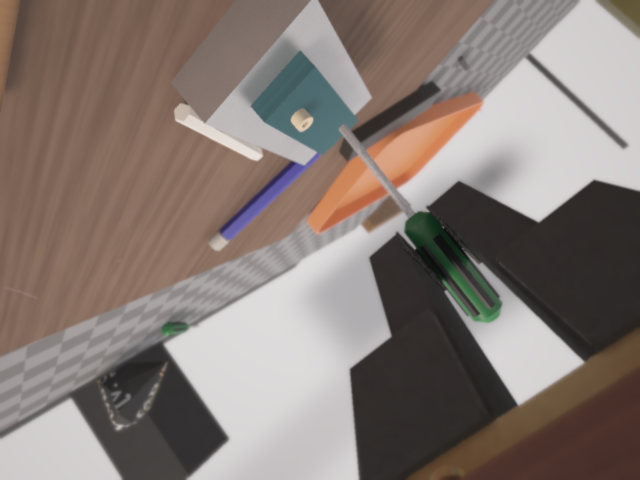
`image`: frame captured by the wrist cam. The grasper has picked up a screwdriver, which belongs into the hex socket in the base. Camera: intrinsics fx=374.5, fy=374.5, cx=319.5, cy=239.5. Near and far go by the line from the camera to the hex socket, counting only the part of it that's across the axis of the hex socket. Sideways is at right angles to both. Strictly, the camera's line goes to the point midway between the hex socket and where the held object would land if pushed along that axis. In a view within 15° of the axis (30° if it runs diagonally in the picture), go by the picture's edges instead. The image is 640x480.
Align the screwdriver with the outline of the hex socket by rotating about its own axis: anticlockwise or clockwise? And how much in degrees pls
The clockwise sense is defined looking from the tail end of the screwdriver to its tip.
Unclear from this view: somewhere between 39° clockwise and 15° anticlockwise. I'd look again from closer, or from another side.
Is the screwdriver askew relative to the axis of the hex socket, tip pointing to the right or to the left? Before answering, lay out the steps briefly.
Tip at [341, 126]
50 mm back along its center line: [429, 237]
If it were straight, that would be at [437, 232]
The difference has a component of 9.5 px to the left
At about 3.02 px/mm, that's 9.5 / 3.02 = 3.1 mm
Its tail end leans asin(3.1 / 50) = 4° that way, so its tip points to the right
Answer: Right
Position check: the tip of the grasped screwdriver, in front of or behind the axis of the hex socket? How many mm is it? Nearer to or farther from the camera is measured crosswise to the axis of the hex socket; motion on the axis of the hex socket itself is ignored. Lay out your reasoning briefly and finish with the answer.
Tip at [341, 126], hex socket at [305, 124]
Gap along the axis ≈ 10.5 mm
Pushed straight in, it lands at [322, 105]
Its miss has a component of 1.3 px toward the viewer
Scale that way ≈ 1.15 px/mm
Offset = 1.3 / 1.15 = 1.1 mm
Answer: In front, 1.1 mm
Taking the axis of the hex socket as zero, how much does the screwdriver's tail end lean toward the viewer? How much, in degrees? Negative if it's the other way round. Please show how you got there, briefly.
If it were straight, the screwdriver would be seen about 70° from end-on
It's seen about 74° from end-on
Its tail end leans 74 - 70 = 4° away from the viewer, so its tip points toward the viewer
Answer: -4
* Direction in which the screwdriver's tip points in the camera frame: [-0.60, -0.79, 0.08]
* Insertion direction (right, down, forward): [-0.63, -0.76, 0.17]
